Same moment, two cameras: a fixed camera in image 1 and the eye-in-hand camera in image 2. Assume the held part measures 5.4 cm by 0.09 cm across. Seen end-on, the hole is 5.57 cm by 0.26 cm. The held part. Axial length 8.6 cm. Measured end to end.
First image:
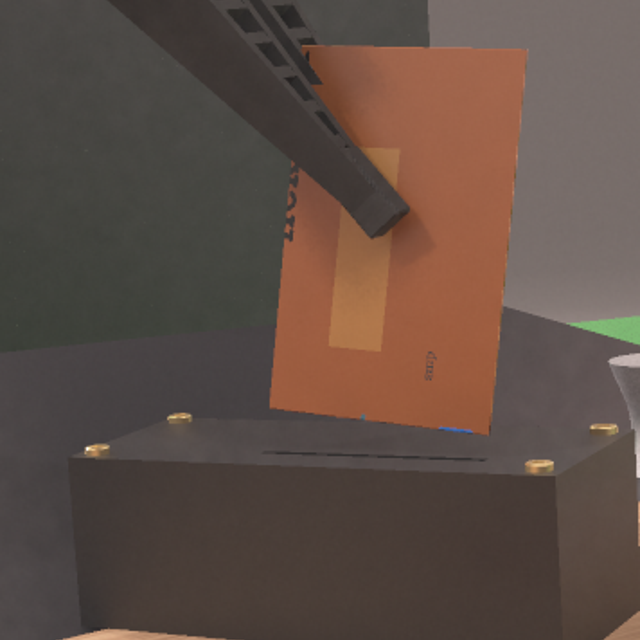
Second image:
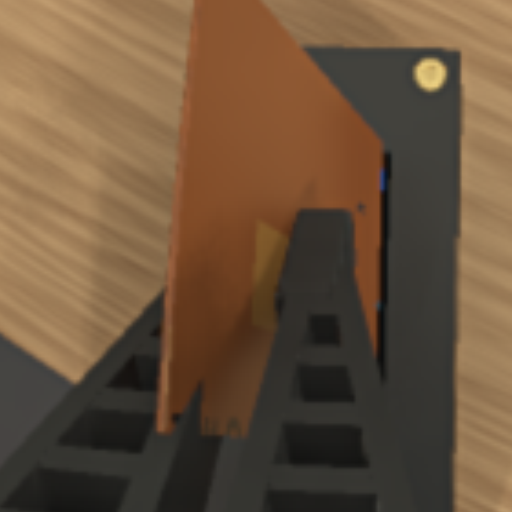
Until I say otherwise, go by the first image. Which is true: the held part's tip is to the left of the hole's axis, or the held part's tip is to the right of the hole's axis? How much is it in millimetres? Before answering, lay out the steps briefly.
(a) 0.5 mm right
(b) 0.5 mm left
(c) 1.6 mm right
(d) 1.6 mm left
Tip at (376, 421), hole at (371, 456)
Gap along the axis ≈ 8.2 mm
Pushed straight in, it lands at (378, 456)
Its miss has a component of 7.1 px to the right
Scale that way ≈ 4.4 px/mm
Offset = 7.1 / 4.4 = 1.6 mm
So: c

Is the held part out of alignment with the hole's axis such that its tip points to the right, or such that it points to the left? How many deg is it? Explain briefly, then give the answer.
Tip at (376, 421)
50 mm back along its center line: (396, 205)
If it were straight, that would be at (363, 206)
The difference has a component of 33.2 px to the right
At about 4.48 px/mm, that's 33.2 / 4.48 = 7.4 mm
Its back end leans asin(7.4 / 50) = 9° that way, so its tip points to the left
So: left, 9°

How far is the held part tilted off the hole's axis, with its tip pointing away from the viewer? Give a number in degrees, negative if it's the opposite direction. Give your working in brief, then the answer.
If it were straight, the held part would be seen about 80° from end-on
It's seen about 86° from end-on
Its back end leans 86 - 80 = 6° away from the viewer, so its tip points toward the viewer
So: -6
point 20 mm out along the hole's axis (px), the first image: (366, 371)
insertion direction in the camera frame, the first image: [0.09, 0.98, 0.16]
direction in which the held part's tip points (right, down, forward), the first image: [-0.07, 0.99, 0.09]
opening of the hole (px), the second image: (379, 299)
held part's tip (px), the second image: (375, 288)
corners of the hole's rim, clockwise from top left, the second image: (377, 152), (391, 152), (383, 447), (369, 446)
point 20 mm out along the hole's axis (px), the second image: (369, 295)
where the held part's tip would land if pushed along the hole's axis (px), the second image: (380, 289)

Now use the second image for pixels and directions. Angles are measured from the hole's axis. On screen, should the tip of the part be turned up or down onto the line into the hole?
up

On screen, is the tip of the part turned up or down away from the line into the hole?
down
